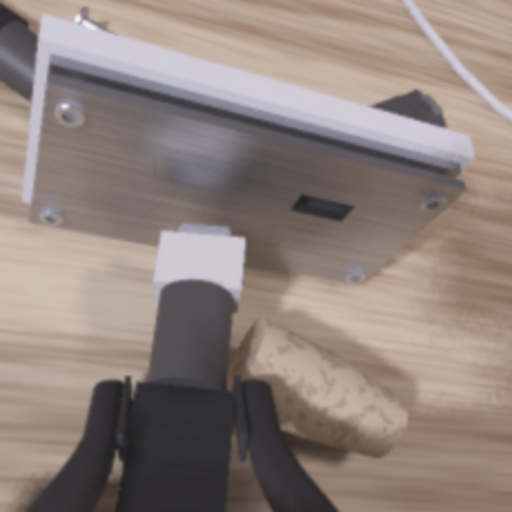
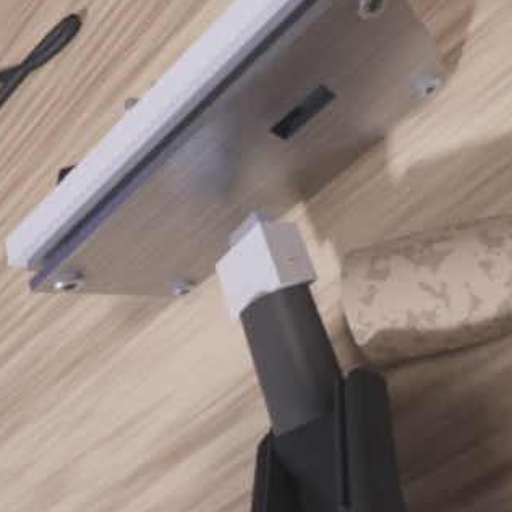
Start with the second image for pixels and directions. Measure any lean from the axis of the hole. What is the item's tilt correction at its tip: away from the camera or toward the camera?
The tip needs 3° away from the camera.
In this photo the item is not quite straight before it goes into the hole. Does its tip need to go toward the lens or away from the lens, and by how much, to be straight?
Away from the lens, 3°
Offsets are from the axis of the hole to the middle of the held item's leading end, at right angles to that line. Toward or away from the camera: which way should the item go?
Toward the camera
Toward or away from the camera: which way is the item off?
Away from the camera
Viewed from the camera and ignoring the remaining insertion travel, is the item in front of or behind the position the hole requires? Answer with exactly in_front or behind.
behind
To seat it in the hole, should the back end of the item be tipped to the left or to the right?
right
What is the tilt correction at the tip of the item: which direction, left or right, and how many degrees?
Left, 5°
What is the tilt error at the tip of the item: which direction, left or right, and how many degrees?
Right, 5°
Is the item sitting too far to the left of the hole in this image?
Yes
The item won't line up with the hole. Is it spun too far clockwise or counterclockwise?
It's spun 18° too far counterclockwise.
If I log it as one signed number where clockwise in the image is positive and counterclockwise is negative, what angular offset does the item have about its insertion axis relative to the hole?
-18°
